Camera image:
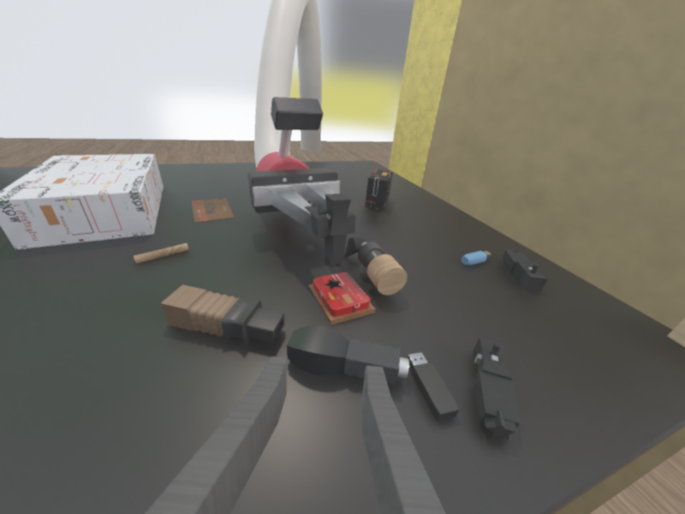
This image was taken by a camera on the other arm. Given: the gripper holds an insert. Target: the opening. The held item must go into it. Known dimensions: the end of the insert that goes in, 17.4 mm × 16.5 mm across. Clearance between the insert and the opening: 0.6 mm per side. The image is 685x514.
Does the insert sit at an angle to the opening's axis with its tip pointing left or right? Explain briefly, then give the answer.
Tip at [333, 264]
50 mm back along its center line: [336, 218]
If it were straight, that would be at [334, 218]
The difference has a component of 2.0 px right
At about 1.05 px/mm, that's 2.0 / 1.05 = 1.9 mm
Its rear end leans asin(1.9 / 50) = 2° that way, so its tip points left
Final answer: left
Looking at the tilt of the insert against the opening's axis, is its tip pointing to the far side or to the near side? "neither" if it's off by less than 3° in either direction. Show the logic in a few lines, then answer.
If it were straight, the insert would be seen about 61° from end-on
It's seen about 61° from end-on
Its rear end leans 61 - 61 = 0°
Final answer: neither
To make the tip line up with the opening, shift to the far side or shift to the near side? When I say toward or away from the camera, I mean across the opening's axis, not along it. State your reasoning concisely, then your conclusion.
Tip at [333, 264], opening at [333, 284]
Gap along the axis ≈ 17.4 mm
Pushed straight in, it lands at [332, 278]
Its miss has a component of 6.0 px to the far side
Scale that way ≈ 0.52 px/mm
Offset = 6.0 / 0.52 = 11.5 mm
Final answer: near side
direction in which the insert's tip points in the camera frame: [-0.08, 0.88, 0.47]
